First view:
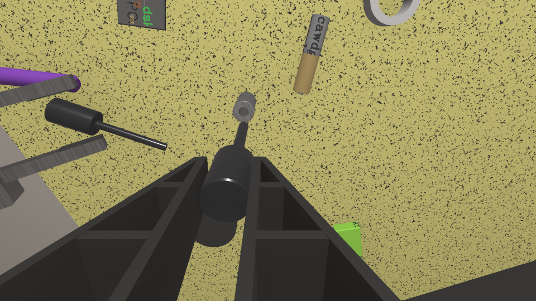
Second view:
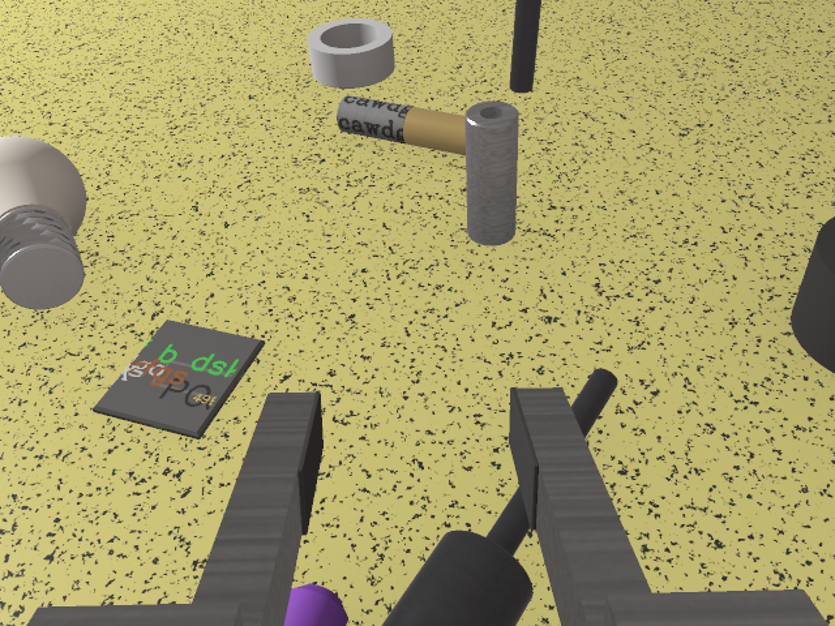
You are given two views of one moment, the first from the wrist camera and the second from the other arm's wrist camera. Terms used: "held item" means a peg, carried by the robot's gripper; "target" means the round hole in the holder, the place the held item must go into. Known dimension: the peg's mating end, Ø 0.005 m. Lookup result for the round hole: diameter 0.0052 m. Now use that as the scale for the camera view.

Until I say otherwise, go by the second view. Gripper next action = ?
Swing the peg's tail end 3 degrees left, pivoting on its leading end. Move the peg 6.2 mm left. Then guide it straight in.

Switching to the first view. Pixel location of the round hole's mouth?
(243, 111)

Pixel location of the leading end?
(243, 126)

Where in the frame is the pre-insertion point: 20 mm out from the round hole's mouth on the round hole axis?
(240, 121)

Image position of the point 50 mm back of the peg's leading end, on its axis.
(232, 170)

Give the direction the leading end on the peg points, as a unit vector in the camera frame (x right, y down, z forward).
[0.00, -0.40, 0.92]

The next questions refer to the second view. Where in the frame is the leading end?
(521, 87)

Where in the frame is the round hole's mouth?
(491, 113)

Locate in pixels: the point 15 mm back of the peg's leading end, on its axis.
(527, 18)

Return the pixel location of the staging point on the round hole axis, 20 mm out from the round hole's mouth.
(492, 23)

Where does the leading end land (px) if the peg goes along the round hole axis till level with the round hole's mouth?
(520, 113)

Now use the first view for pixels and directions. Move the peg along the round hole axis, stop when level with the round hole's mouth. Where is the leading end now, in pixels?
(244, 123)
